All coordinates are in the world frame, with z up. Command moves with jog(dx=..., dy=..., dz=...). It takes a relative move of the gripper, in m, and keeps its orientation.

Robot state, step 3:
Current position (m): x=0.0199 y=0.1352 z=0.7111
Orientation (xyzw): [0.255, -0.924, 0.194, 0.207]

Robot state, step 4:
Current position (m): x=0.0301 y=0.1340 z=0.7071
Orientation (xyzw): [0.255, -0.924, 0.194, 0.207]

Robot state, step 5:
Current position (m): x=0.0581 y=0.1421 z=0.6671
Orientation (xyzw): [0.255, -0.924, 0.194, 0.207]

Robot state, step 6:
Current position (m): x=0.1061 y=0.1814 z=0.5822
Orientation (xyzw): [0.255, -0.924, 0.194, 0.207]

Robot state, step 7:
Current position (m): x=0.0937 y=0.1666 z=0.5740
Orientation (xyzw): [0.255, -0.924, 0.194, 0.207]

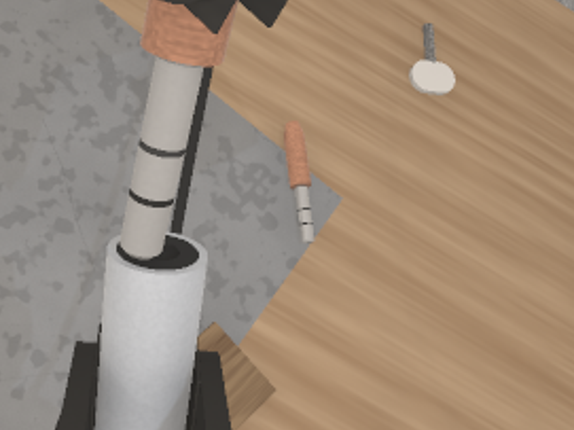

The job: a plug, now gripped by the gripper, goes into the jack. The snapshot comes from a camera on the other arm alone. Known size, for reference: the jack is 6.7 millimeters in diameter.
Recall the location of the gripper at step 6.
x=0.1061 y=0.1814 z=0.5822
